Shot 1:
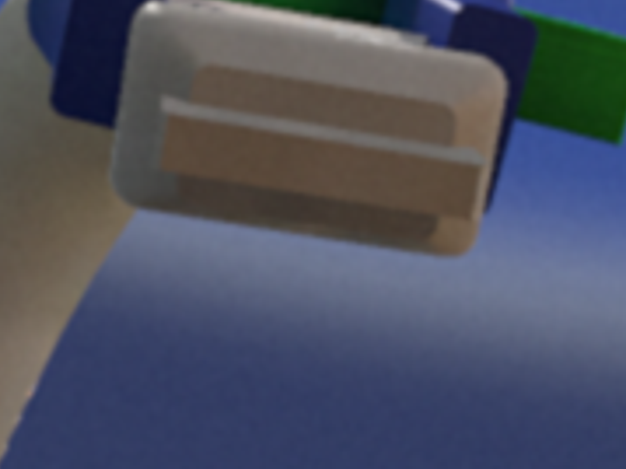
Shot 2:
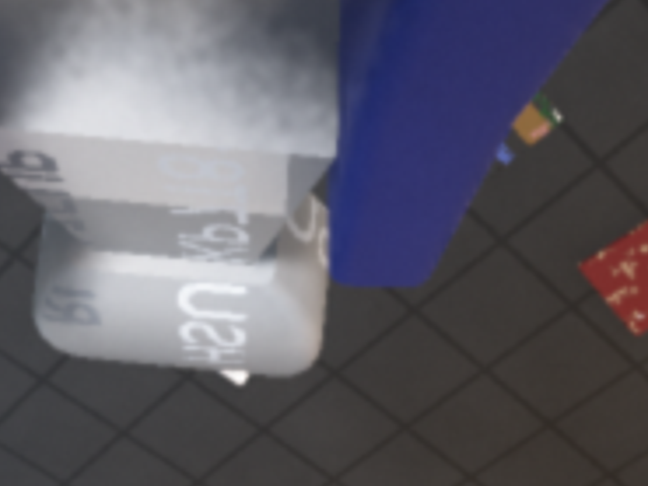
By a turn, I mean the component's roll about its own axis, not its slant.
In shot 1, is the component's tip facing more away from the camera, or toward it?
Toward

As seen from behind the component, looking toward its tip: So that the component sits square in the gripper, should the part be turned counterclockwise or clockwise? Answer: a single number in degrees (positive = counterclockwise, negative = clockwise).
4.7

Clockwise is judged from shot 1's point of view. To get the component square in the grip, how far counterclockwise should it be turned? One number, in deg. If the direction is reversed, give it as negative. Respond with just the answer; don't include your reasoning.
-4.7
